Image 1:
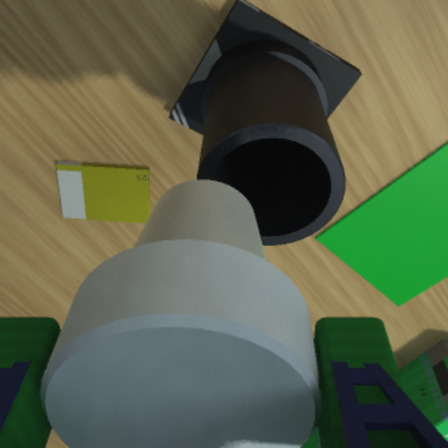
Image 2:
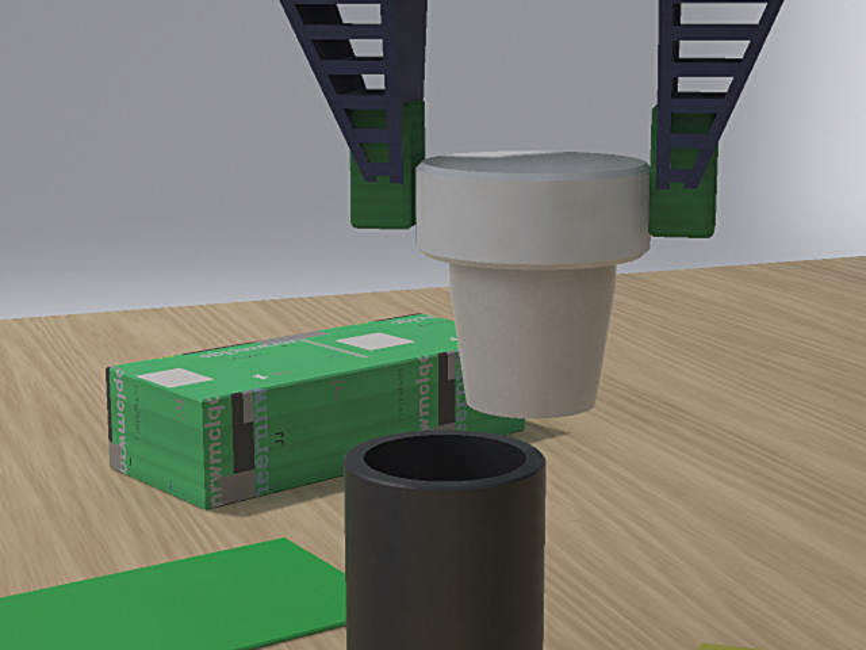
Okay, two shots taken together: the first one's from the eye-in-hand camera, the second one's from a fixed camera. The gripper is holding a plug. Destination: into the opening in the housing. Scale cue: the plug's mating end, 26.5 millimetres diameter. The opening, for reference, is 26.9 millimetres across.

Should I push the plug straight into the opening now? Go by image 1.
No. Shift the plug 14 mm right and 1 mm closer to the camera. Then push it straight in.
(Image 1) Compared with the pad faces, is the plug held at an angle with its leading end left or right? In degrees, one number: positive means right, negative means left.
0
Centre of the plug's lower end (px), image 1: (203, 222)
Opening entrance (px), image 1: (270, 190)
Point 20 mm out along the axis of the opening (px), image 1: (276, 254)
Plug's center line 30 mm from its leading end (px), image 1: (188, 355)
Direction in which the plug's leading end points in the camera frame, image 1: [0.00, -0.47, 0.88]
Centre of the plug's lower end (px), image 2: (531, 401)
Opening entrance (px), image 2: (444, 456)
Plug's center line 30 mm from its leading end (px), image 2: (533, 217)
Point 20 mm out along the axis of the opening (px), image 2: (444, 338)
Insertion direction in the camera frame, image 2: [0.00, 0.98, 0.20]
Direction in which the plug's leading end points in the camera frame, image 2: [0.00, 0.98, 0.20]
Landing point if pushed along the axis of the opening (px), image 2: (530, 460)
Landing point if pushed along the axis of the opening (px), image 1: (207, 192)
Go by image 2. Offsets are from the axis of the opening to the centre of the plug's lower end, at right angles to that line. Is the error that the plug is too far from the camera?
No
